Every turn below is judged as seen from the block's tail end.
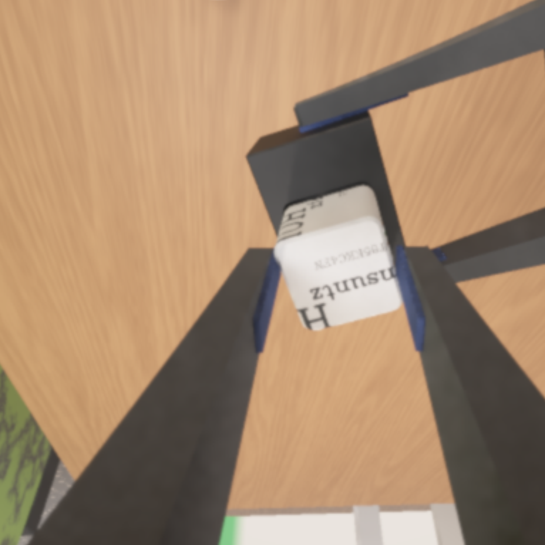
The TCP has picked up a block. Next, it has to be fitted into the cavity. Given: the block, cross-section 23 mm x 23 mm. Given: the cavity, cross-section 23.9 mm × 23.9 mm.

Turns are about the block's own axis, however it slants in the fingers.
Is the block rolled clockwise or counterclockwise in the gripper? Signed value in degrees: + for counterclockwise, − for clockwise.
16

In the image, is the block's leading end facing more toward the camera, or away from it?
away

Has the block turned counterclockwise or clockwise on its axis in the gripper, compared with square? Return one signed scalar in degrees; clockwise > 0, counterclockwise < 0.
-16
